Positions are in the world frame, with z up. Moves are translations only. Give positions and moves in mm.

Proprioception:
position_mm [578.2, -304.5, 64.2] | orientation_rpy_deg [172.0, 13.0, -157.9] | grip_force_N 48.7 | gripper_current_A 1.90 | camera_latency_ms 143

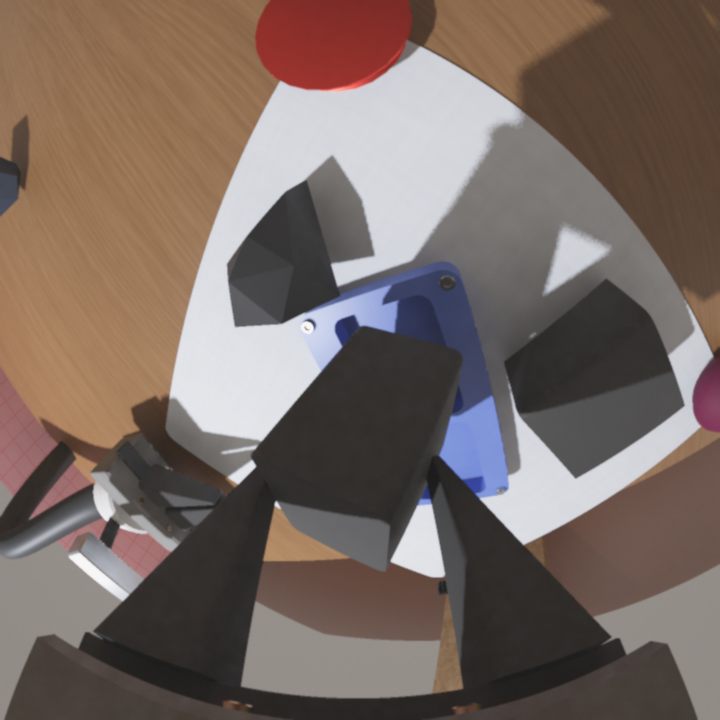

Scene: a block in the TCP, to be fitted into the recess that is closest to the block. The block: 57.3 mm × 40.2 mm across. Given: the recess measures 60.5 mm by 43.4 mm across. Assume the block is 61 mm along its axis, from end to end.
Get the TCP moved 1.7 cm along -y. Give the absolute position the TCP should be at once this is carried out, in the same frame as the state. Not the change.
[578.2, -321.5, 64.2]

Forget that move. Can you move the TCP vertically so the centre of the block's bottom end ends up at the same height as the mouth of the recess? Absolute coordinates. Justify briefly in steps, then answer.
Now at [578.2, -304.5, 64.2]
Move by [0.0, 0.0, -15.5]
x: 578.2 + 0.0 = 578.2
y: -304.5 + 0.0 = -304.5
z: 64.2 - 15.5 = 48.7
Final answer: [578.2, -304.5, 48.7]
